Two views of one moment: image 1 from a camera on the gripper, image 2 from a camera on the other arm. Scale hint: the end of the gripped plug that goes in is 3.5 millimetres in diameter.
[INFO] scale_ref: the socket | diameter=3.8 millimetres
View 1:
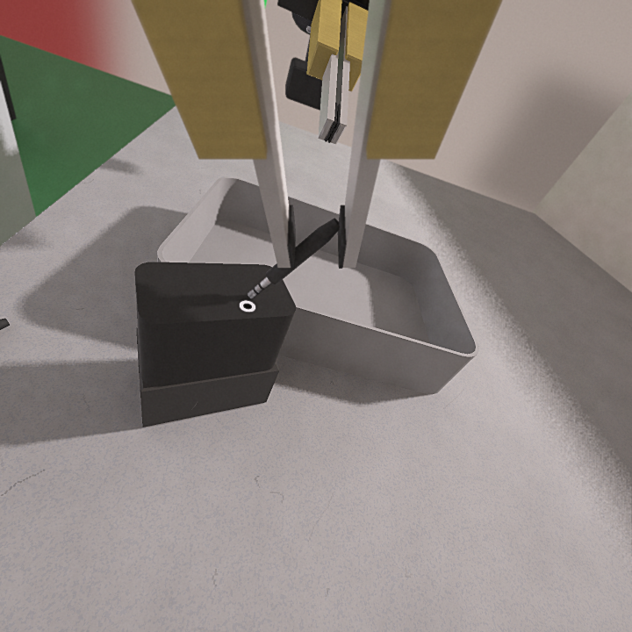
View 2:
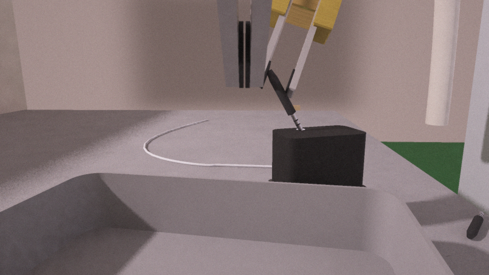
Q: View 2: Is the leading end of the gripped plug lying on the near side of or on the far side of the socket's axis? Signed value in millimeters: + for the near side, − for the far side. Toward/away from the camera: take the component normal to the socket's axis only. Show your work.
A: View 2: lower end at [300, 129], socket at [300, 129]
View 1: lower end at [250, 296], socket at [247, 306]
Let g be the gap along the axis, d the offset away from view 2's camera, and s the offset to the right in view 2
s ≈ 0.2 mm
In view 2 it looks -0.4 mm out along the axis: 0.98 g + 0.18 d = -0.4
In view 1 it looks 4.5 mm out along the axis: 0.74 g - 0.67 d + 0.02 s = 4.5
Solving: g = 0.7 mm, d = -6.0 mm
So: 6.0
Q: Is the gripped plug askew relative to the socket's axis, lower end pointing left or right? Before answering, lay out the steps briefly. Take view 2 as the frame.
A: Lower end at [300, 129]
30 mm back along its center line: [281, 94]
If it were straight, that would be at [302, 89]
The difference has a component of 20.0 px left
At about 1.38 px/mm, that's 20.0 / 1.38 = 14.5 mm
Its top leans asin(14.5 / 30) = 29° that way, so its lower end points right
So: right
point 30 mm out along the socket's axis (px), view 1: [262, 246]
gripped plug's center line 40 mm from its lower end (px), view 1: [317, 239]
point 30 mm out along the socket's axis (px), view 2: [301, 89]
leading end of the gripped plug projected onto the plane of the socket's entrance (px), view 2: [300, 130]
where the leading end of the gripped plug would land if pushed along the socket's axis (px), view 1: [249, 297]
